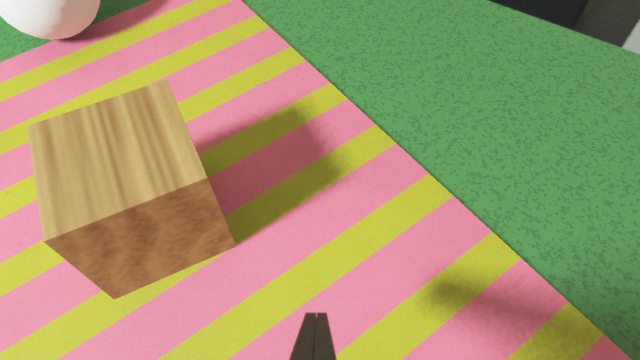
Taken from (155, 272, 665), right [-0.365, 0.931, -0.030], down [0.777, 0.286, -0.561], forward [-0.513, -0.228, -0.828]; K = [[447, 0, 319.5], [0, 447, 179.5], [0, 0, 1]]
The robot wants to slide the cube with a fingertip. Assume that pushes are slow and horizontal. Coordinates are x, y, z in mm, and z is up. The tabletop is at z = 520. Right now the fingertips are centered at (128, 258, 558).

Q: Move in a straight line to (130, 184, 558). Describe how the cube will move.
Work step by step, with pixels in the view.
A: The push goes from (316, 326) to (63, 235).
In the view, it goes mostly left.
The center of mass is at (139, 190). Projected to the push's height, it's at (120, 162).
The push's line passes below the center of mass.
Pushing left, below the center of mass, turns it clockwise.
Answer: It slides, and turns clockwise by about 15° (seen from above).

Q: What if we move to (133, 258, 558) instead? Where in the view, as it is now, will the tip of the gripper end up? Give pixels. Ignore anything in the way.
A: (309, 344)
